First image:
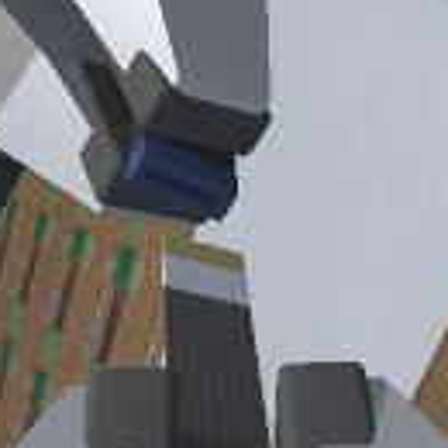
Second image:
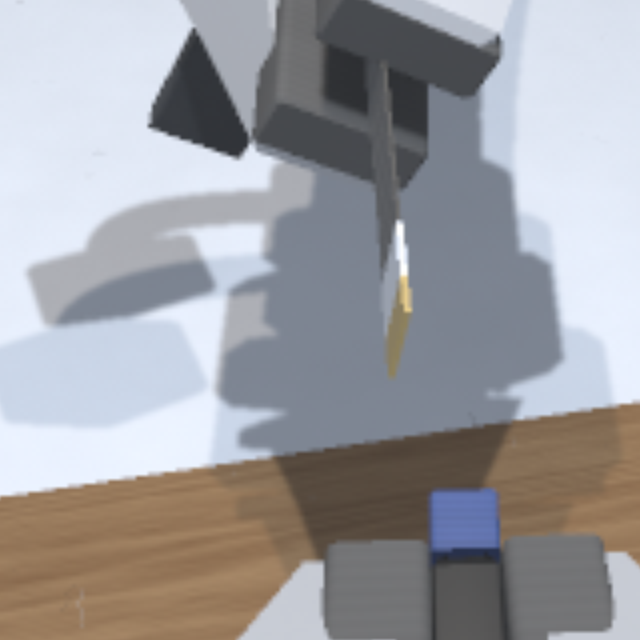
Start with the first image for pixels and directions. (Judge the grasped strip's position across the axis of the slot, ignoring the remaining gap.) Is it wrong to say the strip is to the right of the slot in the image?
No
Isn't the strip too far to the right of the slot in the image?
Yes
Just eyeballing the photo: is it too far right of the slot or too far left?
It's too far right.
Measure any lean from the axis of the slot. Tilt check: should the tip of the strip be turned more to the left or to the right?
right
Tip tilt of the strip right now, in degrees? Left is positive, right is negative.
+2°
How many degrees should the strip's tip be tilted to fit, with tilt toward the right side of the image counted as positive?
2°
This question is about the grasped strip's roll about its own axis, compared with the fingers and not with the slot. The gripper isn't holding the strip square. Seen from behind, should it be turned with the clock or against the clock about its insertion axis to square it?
It should be turned against the clock.
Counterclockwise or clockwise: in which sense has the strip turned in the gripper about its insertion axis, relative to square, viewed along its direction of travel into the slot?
Clockwise
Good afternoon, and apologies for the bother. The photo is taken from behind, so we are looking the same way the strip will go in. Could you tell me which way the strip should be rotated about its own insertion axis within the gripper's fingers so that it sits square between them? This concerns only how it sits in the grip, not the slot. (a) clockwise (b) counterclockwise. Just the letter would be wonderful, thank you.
b
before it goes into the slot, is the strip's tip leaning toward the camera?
no
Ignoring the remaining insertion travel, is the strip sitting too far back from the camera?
No.
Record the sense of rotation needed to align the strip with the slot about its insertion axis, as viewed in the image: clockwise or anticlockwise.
clockwise
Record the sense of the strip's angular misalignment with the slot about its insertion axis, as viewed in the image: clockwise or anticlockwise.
anticlockwise
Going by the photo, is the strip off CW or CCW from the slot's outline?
It's off 9° CCW.
